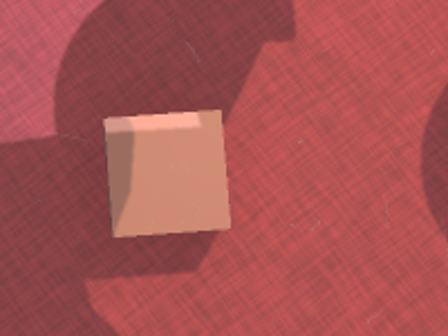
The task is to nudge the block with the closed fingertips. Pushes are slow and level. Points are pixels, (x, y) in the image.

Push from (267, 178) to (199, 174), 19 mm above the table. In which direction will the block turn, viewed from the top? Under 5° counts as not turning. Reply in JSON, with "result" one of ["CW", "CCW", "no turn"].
{"result": "no turn"}
